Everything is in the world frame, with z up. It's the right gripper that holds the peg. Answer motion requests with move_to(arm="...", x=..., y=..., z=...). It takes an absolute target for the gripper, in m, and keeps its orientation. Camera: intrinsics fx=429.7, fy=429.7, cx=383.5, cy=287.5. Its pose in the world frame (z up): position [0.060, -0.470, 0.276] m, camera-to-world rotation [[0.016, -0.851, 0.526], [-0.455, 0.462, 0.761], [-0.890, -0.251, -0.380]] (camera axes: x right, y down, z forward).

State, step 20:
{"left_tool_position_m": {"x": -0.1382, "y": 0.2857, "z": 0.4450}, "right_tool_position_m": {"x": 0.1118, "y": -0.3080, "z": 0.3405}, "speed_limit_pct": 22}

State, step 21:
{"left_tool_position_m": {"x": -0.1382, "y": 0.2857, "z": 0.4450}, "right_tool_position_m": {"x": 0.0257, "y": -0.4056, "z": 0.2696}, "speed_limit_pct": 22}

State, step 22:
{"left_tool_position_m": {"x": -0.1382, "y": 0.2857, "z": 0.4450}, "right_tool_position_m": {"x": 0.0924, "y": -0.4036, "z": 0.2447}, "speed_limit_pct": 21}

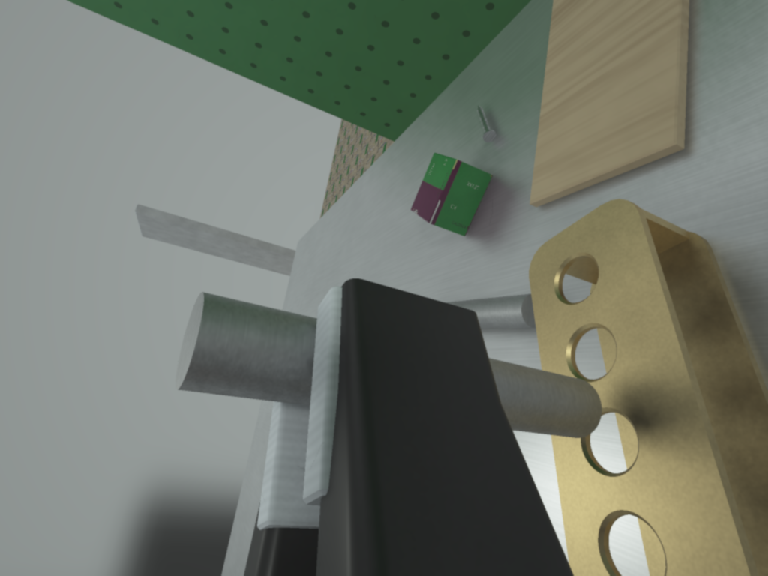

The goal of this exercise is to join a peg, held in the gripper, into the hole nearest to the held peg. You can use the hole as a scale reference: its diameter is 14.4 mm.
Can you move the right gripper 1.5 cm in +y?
move_to(arm="right", x=0.0924, y=-0.3886, z=0.2447)

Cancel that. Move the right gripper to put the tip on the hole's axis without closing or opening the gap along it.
move_to(arm="right", x=0.0857, y=-0.4031, z=0.2447)
